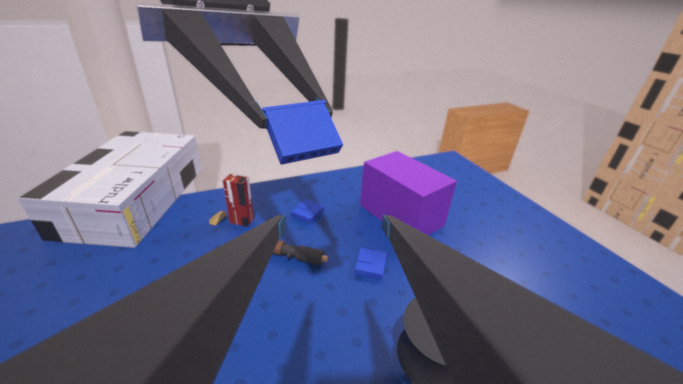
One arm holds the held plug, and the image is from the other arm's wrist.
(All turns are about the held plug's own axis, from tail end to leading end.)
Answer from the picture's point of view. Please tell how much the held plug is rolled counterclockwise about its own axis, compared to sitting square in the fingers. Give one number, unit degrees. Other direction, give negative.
5
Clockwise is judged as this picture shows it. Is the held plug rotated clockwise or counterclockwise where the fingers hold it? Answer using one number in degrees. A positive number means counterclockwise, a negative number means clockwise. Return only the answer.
5
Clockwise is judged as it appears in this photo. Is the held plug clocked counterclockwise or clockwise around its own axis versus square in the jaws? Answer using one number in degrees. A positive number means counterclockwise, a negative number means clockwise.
5
